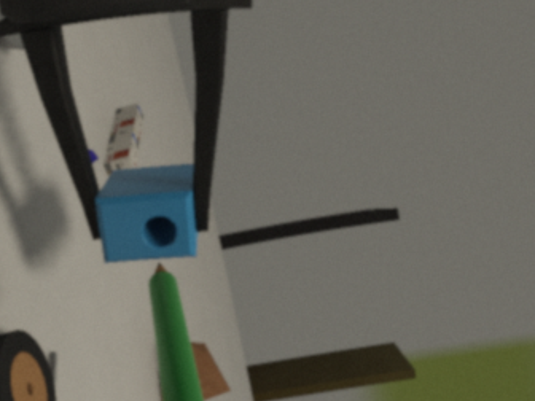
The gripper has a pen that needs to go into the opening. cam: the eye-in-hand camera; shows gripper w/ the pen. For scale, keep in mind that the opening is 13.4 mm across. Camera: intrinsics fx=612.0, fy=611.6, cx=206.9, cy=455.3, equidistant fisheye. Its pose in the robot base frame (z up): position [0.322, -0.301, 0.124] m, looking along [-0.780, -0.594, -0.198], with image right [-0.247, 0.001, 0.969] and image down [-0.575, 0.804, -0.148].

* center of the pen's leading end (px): x=159, y=264
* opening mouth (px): x=159, y=232
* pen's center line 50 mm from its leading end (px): x=171, y=334
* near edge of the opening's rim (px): x=162, y=216
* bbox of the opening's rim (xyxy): [142, 216, 176, 247]
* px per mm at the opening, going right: 2.5
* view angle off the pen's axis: 22 deg
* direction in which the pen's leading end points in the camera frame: [-0.13, -0.64, 0.76]
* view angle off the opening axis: 20 deg
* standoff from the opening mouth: 45.3 mm
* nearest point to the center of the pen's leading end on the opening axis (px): x=148, y=276
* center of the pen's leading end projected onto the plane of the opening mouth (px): x=168, y=221
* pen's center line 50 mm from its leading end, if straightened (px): x=144, y=336
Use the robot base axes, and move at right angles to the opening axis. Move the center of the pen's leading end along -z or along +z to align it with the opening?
-z
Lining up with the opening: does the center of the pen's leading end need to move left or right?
left
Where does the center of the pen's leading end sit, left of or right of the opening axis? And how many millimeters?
right, 2.5 mm
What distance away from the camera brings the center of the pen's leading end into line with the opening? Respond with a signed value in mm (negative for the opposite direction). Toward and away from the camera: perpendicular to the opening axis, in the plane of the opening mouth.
5.2
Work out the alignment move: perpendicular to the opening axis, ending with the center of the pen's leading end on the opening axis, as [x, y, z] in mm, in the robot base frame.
[-3.3, 1.0, -4.6]
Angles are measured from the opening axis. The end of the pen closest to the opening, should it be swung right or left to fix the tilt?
It should be swung right.
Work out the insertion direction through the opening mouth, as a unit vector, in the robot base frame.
[-0.23, -0.97, -0.05]
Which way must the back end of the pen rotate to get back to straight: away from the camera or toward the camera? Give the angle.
Away from the camera, 2°
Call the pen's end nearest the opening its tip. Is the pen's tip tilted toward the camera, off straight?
No.
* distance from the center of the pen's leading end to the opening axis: 5.7 mm
